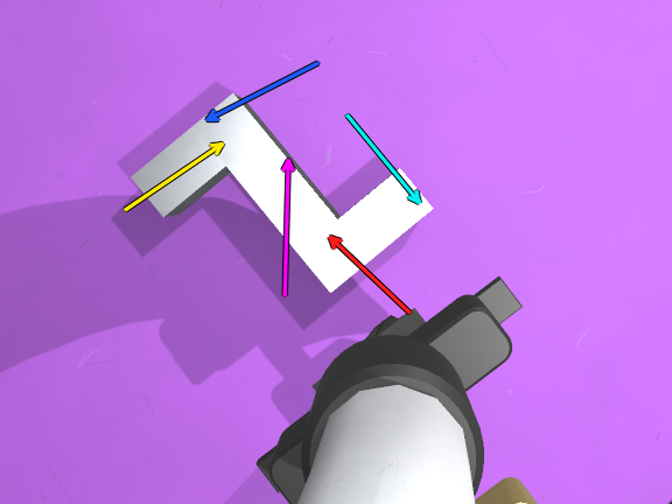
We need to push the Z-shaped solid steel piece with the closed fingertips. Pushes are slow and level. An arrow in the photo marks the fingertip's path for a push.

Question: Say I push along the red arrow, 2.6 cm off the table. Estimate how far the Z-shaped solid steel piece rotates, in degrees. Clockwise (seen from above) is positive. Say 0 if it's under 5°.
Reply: 0
